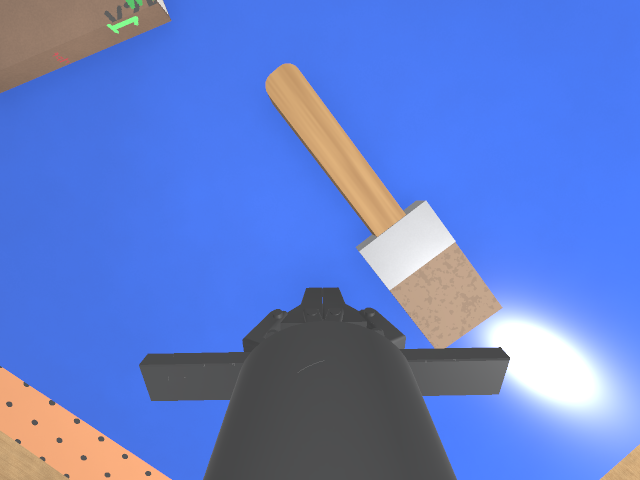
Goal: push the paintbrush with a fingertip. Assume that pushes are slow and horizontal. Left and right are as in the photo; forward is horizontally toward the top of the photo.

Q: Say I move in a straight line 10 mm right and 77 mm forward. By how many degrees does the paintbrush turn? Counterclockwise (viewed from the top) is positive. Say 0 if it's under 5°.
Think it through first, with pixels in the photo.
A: The push goes from (322, 298) to (343, 150).
In the photo, it goes mostly up.
The center of mass is at (391, 229).
The push's line passes left of the center of mass.
Pushing up, left of the center of mass, turns it clockwise.
Answer: -16
